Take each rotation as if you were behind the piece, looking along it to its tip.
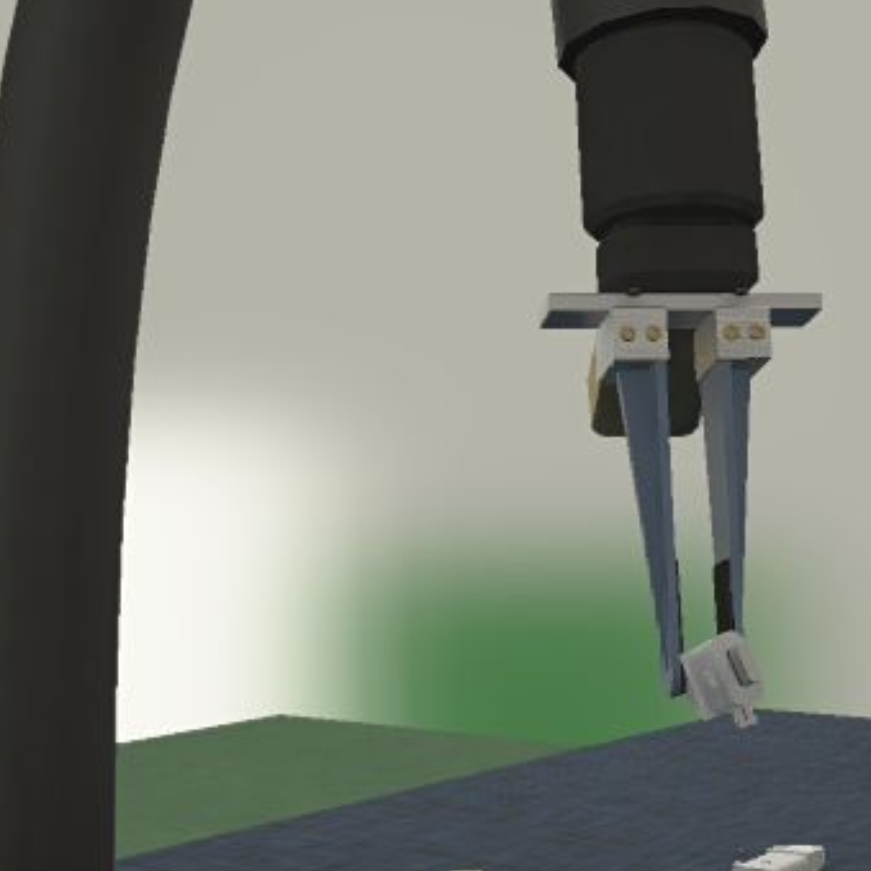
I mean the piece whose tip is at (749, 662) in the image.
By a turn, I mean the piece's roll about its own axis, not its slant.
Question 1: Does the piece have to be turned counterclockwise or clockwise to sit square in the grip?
counterclockwise
